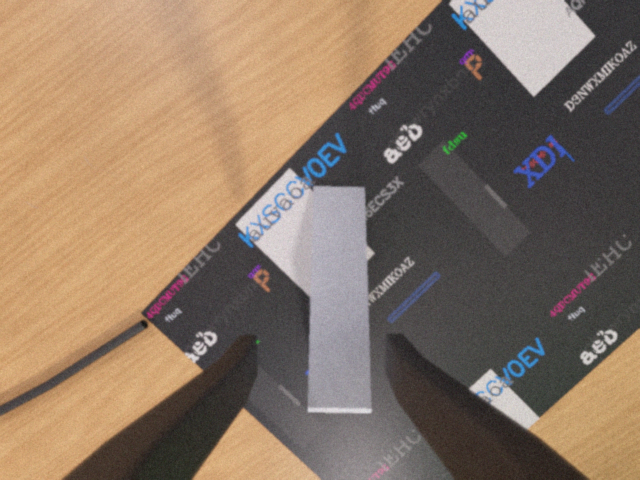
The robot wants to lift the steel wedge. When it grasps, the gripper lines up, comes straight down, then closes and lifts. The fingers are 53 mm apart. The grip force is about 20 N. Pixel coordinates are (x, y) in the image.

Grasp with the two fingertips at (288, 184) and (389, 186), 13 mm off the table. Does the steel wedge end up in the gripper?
No.
